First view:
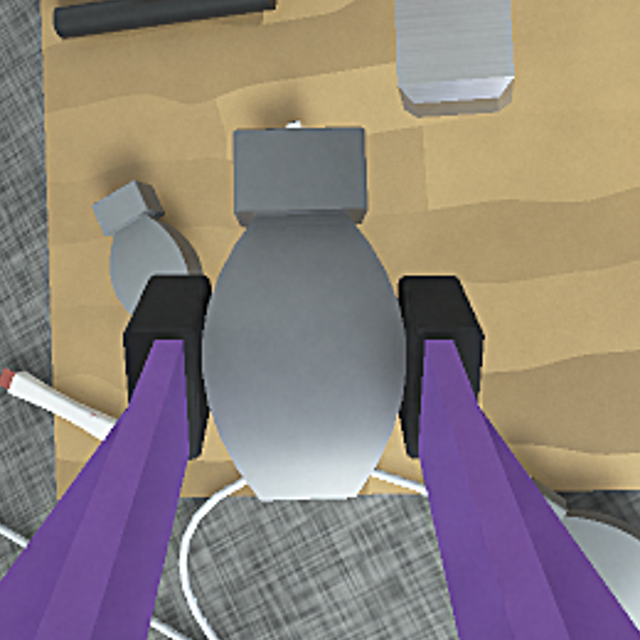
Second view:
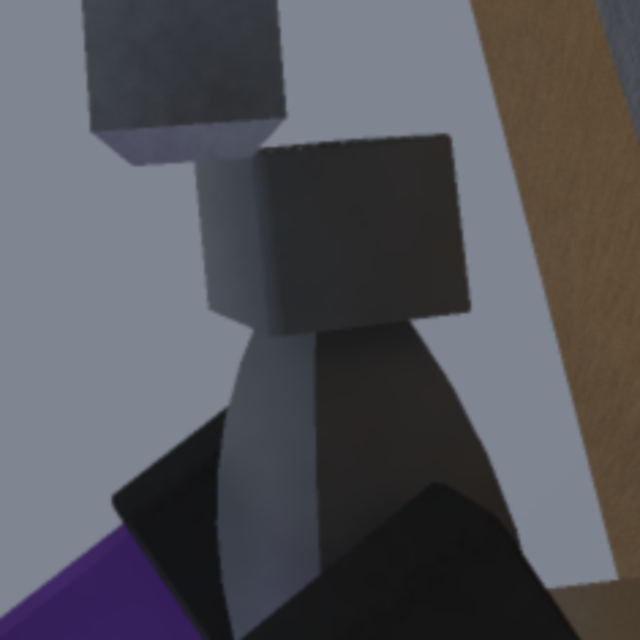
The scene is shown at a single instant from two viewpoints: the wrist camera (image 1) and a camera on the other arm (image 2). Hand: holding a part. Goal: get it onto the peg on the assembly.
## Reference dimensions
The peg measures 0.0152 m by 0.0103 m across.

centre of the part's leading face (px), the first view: (299, 140)
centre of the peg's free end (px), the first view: (456, 107)
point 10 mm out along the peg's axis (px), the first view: (459, 179)
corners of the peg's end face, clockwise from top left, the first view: (413, 103), (499, 97), (497, 112), (417, 117)
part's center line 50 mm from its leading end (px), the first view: (307, 478)
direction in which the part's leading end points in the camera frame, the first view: [-0.03, -0.99, 0.17]
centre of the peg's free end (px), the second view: (191, 158)
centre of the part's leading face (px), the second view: (313, 144)
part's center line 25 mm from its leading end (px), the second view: (349, 489)
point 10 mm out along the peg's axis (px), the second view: (204, 335)
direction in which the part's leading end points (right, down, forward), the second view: [-0.09, -0.99, 0.10]
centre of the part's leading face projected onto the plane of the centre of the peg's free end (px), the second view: (312, 138)
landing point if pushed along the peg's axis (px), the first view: (299, 138)

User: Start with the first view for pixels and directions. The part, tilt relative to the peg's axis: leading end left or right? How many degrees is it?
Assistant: left, 1°

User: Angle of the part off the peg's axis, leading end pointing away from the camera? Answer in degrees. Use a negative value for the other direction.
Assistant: -1

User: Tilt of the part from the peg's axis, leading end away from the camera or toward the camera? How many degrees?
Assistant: toward, 1°

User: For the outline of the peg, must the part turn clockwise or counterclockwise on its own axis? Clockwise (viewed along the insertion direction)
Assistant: counterclockwise

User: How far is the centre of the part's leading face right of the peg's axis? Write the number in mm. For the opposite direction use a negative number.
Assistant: -22.9

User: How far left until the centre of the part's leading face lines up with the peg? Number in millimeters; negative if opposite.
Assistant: -22.9

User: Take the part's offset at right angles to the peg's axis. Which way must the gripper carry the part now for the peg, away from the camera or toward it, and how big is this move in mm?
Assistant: Toward the camera, 12.1 mm.

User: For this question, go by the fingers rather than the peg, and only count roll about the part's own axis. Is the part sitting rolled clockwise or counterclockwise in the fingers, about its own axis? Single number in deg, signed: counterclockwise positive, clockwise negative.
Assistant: 0
